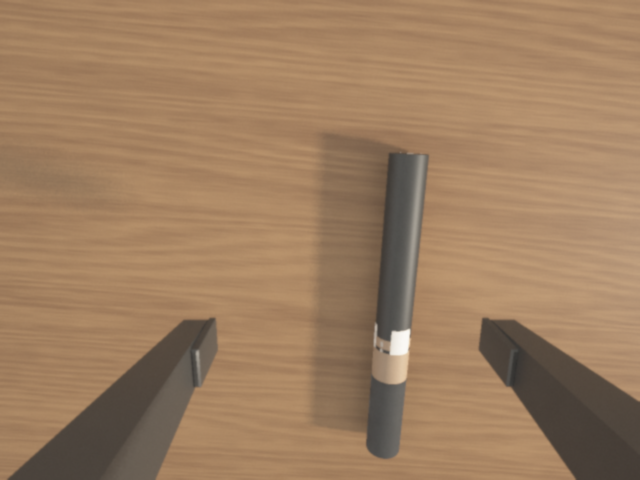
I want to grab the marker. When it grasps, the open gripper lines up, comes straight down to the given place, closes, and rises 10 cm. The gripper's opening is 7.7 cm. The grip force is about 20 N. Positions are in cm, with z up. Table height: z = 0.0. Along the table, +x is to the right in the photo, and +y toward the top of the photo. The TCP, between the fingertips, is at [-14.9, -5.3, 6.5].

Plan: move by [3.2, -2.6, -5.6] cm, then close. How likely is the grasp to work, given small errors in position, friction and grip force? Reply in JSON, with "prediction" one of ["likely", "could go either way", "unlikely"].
{"prediction": "could go either way"}

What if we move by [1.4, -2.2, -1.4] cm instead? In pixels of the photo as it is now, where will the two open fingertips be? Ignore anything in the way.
[272, 373] and [498, 373]

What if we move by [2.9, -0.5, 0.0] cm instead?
[317, 349] and [575, 349]

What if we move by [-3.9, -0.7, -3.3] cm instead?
[136, 309] and [341, 309]
